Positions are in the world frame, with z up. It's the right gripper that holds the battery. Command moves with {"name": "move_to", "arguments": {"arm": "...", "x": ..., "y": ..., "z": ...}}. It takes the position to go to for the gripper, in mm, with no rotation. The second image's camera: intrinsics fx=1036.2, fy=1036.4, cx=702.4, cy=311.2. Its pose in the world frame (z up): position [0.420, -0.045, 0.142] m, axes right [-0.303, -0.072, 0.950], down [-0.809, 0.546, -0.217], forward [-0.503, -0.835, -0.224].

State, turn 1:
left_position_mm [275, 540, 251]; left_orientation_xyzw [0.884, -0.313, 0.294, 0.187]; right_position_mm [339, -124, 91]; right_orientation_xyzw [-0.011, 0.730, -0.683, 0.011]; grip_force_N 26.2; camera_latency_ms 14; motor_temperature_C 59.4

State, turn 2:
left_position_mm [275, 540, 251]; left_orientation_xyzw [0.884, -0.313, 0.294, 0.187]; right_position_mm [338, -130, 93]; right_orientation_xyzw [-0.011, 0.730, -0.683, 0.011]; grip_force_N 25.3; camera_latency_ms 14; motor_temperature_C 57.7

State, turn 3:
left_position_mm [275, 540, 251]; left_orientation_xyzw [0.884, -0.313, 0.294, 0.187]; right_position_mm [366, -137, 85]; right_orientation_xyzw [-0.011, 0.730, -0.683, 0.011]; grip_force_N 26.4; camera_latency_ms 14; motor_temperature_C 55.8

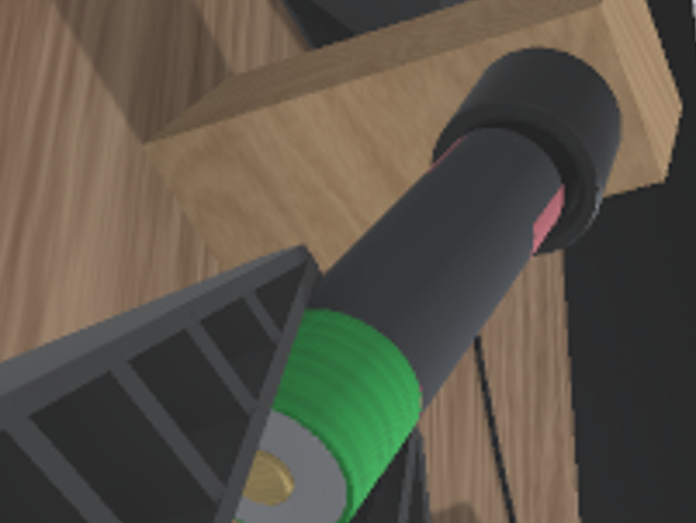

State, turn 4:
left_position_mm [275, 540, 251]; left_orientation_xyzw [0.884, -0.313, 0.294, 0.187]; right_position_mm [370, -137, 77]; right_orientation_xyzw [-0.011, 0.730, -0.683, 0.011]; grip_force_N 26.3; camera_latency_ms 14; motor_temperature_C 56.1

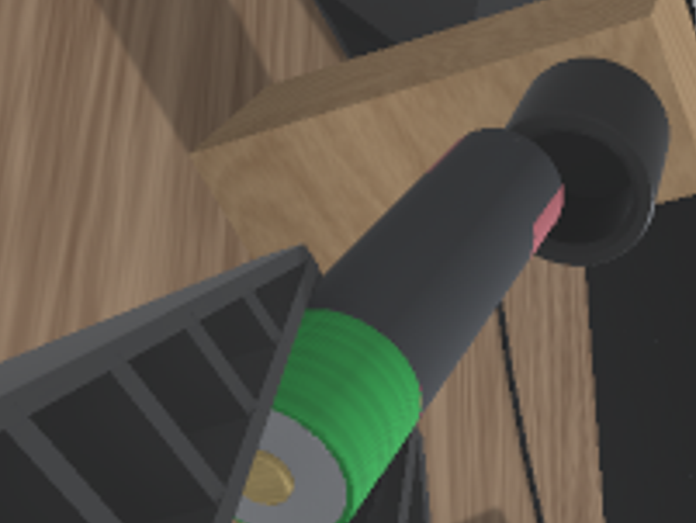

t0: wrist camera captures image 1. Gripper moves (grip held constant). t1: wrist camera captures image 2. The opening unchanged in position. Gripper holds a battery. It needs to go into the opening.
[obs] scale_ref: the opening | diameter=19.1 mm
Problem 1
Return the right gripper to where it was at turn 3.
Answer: {"name": "move_to", "arguments": {"arm": "right", "x": 366, "y": -137, "z": 85}}
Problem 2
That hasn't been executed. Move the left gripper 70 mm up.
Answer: {"name": "move_to", "arguments": {"arm": "left", "x": 275, "y": 540, "z": 321}}
